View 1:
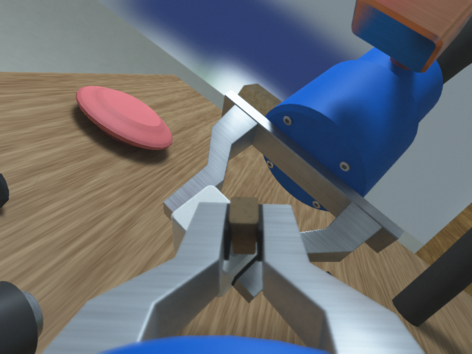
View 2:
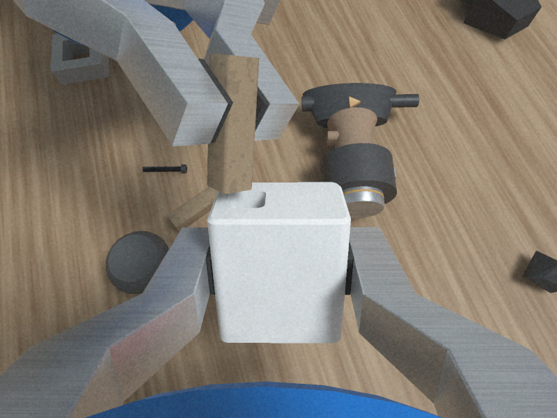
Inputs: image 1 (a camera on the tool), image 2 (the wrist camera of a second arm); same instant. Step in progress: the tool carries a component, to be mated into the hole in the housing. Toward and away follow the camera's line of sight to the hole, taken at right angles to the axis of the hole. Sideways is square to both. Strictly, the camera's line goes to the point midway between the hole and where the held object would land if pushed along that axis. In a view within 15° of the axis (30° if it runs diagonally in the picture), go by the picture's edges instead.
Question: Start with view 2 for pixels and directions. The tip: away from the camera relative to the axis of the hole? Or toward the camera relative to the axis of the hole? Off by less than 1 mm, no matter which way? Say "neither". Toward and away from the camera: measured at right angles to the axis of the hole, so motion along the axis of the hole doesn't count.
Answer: neither
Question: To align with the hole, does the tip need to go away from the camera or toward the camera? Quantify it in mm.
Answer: 0 mm
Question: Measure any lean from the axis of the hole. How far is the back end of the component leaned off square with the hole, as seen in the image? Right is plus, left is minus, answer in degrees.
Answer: 6°
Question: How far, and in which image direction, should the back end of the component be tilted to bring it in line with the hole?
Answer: 6° to the left
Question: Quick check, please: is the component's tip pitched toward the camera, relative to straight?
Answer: Yes
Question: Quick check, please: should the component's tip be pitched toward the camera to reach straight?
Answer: No
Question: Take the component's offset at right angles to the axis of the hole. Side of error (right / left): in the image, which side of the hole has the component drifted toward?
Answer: Left
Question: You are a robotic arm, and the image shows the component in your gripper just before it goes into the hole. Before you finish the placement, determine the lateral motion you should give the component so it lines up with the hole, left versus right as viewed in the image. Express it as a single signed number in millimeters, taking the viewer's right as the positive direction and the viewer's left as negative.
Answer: +4 mm
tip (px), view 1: [244, 243]
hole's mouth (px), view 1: [233, 241]
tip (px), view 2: [229, 187]
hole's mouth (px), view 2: [246, 199]
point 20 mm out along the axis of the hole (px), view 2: [241, 117]
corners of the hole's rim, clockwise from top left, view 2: [229, 191], [266, 191], [264, 207], [224, 207]
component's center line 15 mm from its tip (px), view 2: [231, 123]
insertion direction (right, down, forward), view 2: [0.01, 0.89, 0.45]
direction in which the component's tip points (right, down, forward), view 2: [-0.08, 0.94, 0.33]
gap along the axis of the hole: 4 mm
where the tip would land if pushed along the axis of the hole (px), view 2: [230, 201]
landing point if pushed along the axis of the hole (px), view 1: [243, 246]
